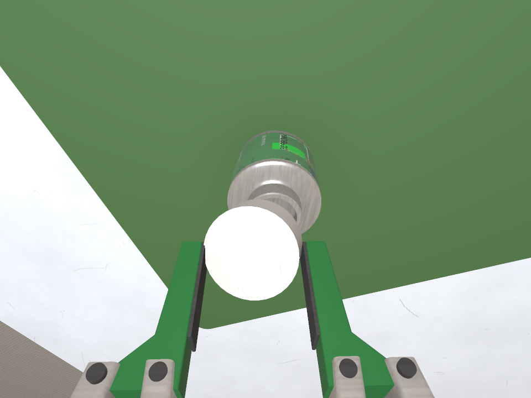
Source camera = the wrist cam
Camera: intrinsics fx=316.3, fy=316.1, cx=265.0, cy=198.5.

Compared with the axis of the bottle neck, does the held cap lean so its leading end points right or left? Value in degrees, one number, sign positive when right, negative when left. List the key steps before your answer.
Leading end at (258, 241)
10 mm back along its center line: (253, 250)
If it were straight, that would be at (257, 259)
The difference has a component of 4.4 px left
At about 2.75 px/mm, that's 4.4 / 2.75 = 1.6 mm
Its back end leans asin(1.6 / 10) = 9° that way, so its leading end points right
Final answer: 9
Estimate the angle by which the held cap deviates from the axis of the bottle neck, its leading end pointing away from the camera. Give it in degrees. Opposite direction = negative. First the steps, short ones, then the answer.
Leading end at (258, 241)
10 mm back along its center line: (253, 250)
If it were straight, that would be at (257, 259)
The difference has a component of 7.4 px towards the camera
At about 2.1 px/mm, that's 7.4 / 2.1 = 3.5 mm
Its back end leans asin(3.5 / 10) = 20° that way, so its leading end points away from the camera
Final answer: 20
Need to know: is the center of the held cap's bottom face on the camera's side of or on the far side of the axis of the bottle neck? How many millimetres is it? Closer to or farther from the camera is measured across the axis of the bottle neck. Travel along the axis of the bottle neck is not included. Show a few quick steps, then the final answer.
Leading end at (258, 241), bottle neck at (273, 218)
Gap along the axis ≈ 32.6 mm
Pushed straight on, it lands at (263, 199)
Its miss has a component of 18.1 px towards the camera
Scale that way ≈ 1.72 px/mm
Offset = 18.1 / 1.72 = 10.5 mm
Final answer: 10.5 mm to the camera's side
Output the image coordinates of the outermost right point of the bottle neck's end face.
(301, 220)
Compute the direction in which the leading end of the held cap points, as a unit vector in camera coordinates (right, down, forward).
[0.18, -0.16, 0.97]
